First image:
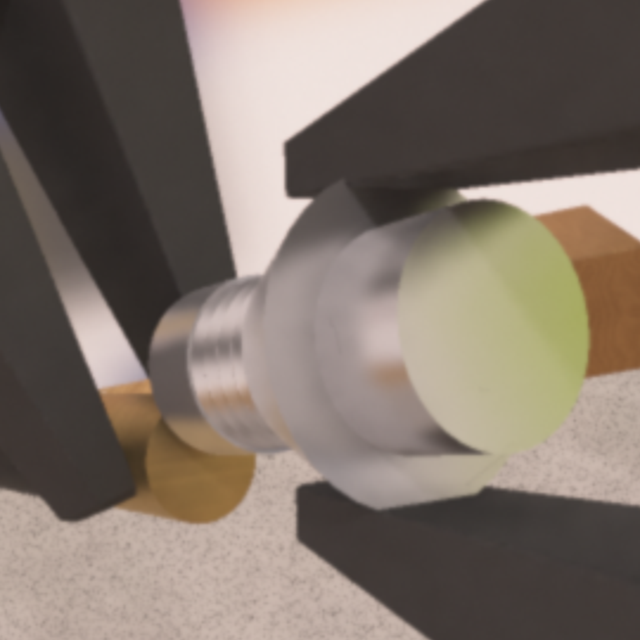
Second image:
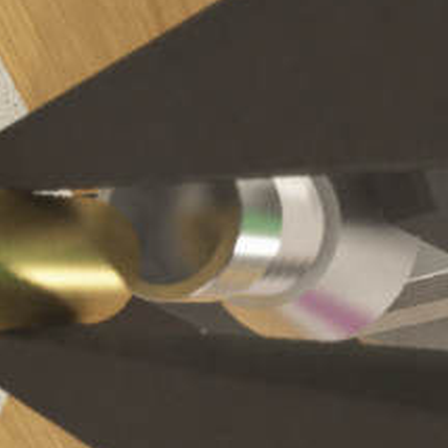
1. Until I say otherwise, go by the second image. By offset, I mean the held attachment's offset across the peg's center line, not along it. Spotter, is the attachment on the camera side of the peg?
Yes
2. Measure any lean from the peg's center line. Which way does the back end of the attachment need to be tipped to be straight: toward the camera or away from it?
The back end needs to be tipped away from the camera.
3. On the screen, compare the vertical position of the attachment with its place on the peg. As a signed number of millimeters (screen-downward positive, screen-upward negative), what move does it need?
+6.6 mm
